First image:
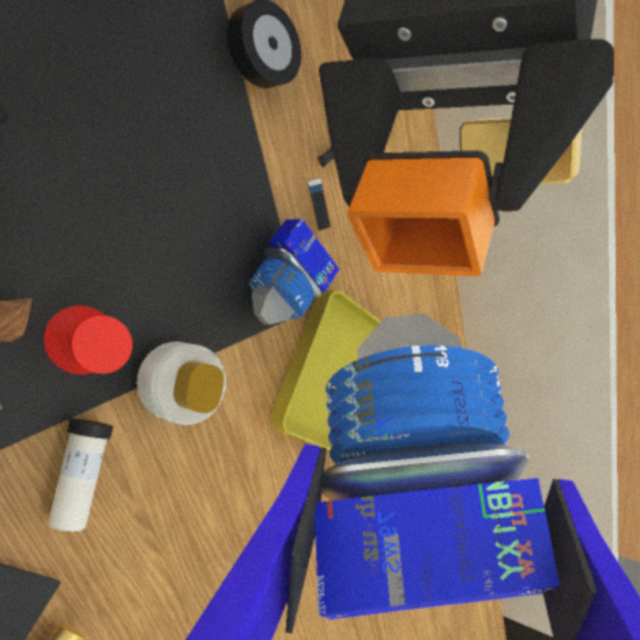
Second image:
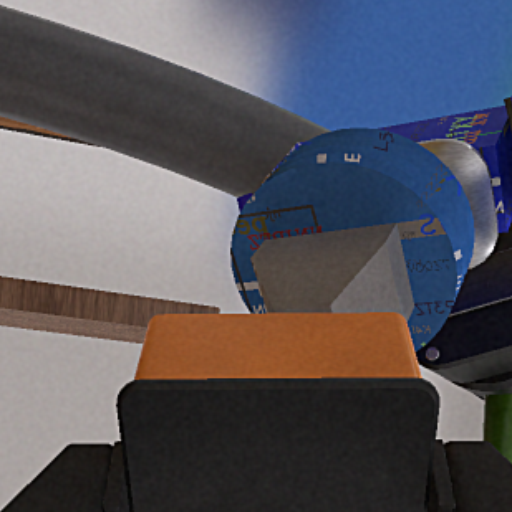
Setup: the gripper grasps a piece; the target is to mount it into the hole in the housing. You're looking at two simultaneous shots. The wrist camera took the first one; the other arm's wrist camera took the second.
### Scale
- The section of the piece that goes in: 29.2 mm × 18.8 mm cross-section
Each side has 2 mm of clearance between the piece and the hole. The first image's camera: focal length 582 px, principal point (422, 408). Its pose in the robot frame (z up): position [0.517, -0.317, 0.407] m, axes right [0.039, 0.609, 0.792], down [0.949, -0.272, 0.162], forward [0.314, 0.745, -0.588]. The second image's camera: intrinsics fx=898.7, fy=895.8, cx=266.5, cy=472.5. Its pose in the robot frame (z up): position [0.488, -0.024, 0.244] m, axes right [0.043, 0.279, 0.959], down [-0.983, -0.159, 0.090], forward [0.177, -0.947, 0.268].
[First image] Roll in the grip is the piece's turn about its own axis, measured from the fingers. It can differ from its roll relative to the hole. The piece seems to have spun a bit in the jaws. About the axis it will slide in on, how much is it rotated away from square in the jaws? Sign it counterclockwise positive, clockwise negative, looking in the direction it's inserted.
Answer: 7°

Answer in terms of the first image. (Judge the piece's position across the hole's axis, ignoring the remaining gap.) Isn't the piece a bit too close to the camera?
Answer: Yes

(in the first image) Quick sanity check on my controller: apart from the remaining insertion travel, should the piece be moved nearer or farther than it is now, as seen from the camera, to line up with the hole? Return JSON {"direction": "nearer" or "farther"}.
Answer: {"direction": "farther"}

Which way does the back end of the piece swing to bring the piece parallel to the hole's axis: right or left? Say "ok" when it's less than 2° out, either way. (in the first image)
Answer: left

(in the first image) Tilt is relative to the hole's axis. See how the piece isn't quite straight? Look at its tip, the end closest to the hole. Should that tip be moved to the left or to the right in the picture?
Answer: Right

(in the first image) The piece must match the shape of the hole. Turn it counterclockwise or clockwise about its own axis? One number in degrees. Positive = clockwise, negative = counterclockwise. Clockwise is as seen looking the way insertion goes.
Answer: -15

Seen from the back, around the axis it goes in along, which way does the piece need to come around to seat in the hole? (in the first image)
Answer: Counterclockwise
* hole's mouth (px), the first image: (415, 245)
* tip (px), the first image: (404, 321)
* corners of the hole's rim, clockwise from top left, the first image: (358, 219), (457, 220), (470, 269), (380, 265)
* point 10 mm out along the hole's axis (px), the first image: (407, 269)
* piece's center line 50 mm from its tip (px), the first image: (424, 481)
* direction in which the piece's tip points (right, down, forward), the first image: [-0.12, -0.92, 0.38]
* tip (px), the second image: (306, 324)
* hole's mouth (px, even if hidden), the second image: (277, 397)
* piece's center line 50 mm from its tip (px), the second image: (375, 215)
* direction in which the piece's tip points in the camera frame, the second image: [-0.35, 0.63, -0.70]
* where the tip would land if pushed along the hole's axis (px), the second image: (312, 408)
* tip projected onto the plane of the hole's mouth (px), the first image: (430, 240)
